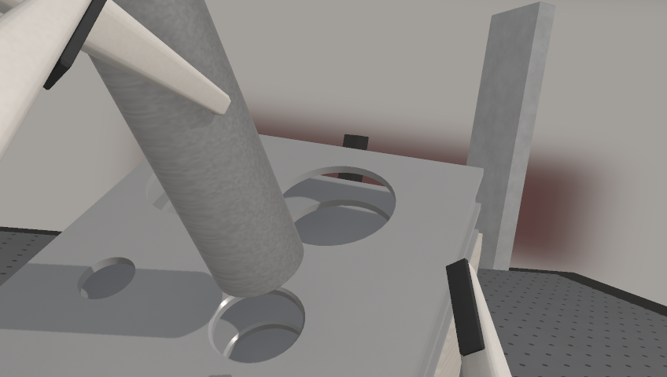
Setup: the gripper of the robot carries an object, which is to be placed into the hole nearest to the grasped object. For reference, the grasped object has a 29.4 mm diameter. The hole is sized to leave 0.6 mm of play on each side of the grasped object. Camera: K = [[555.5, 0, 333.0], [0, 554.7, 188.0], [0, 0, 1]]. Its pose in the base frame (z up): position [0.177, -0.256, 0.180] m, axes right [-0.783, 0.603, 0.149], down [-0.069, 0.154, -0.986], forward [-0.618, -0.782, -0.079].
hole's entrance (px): (256, 321)
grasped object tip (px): (261, 266)
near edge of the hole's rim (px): (265, 358)
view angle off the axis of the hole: 41°
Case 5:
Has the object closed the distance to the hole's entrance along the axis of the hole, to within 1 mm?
no
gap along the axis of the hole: 20.4 mm
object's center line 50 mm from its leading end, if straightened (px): (228, 132)
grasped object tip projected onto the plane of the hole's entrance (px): (271, 308)
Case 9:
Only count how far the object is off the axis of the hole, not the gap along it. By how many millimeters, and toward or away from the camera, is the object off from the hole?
3.8 mm away from the camera.
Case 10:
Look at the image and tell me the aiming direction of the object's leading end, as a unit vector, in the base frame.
[-0.61, -0.18, -0.77]
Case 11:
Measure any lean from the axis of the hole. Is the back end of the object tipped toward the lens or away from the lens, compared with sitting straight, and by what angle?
Away from the lens, 3°
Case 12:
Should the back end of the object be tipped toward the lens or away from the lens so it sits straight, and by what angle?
Toward the lens, 3°
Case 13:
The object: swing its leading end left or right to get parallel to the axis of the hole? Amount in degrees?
left, 9°
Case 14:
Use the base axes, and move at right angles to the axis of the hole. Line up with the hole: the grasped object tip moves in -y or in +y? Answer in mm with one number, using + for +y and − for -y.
0.9
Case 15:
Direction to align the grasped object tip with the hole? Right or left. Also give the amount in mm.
left, 6.0 mm
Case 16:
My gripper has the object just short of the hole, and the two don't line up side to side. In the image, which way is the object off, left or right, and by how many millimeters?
Right, 6.0 mm
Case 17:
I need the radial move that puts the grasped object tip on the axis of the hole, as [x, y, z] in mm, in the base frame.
[5.9, 0.9, -4.0]
